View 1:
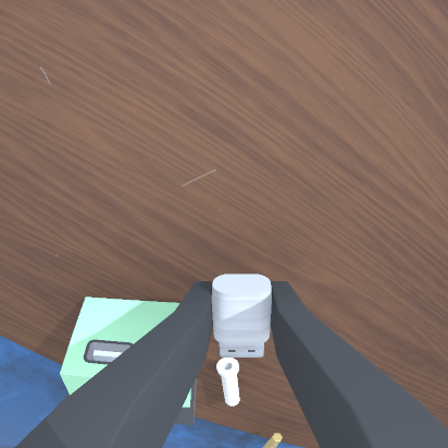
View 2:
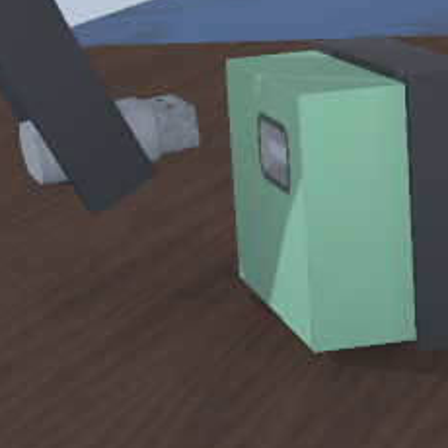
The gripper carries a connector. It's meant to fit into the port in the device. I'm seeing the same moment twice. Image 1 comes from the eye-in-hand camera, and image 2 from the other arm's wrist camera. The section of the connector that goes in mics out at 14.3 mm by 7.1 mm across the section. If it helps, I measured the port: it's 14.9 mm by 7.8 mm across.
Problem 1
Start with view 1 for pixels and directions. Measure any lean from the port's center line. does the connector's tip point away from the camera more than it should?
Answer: no

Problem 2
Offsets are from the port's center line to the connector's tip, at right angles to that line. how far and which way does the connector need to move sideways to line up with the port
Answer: 44.6 mm left

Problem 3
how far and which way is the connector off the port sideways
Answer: 44.6 mm right

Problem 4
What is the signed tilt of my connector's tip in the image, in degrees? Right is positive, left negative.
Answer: 4°

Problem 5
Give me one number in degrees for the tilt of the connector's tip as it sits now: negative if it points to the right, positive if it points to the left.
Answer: -4°

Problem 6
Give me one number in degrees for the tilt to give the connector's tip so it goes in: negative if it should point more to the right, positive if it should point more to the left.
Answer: +4°
